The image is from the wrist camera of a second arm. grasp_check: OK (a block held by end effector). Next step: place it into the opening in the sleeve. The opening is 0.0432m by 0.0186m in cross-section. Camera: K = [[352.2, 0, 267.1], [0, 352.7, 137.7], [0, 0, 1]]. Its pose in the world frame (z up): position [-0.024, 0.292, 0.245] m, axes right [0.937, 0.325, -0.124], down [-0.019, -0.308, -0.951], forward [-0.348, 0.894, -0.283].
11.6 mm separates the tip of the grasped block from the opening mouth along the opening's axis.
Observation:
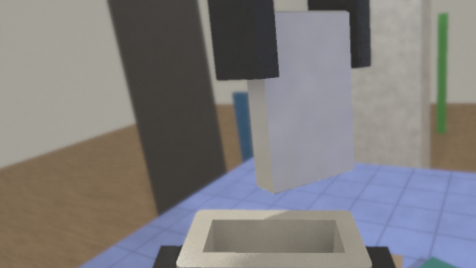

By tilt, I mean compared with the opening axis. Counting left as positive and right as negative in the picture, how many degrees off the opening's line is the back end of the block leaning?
5°
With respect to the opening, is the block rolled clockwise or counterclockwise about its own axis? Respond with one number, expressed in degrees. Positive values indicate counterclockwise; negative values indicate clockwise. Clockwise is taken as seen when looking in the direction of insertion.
33
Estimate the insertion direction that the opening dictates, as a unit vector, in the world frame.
[-0.12, -0.01, -0.99]
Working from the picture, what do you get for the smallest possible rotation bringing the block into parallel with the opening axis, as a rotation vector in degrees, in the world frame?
[5, 6, -1]
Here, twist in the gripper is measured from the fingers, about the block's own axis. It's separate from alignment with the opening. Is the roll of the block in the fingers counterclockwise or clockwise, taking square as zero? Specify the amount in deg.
Clockwise, 8 degrees
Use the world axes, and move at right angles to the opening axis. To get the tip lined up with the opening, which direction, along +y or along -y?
-y
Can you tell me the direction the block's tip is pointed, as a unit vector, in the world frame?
[-0.01, -0.09, -1.00]
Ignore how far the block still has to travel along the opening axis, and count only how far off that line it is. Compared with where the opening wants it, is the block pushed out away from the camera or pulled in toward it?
Pushed out
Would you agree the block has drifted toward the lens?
No
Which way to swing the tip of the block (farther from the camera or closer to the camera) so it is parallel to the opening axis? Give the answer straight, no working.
Farther
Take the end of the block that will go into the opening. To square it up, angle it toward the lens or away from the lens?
Away from the lens
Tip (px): (307, 178)
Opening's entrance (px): (273, 235)
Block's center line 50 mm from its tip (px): (298, 36)
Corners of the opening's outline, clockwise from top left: (212, 219), (335, 219), (345, 253), (202, 252)
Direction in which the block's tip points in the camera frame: [0.08, 0.98, 0.20]
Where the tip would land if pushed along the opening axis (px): (306, 206)
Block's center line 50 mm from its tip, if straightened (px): (311, 36)
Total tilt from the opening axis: 8 degrees
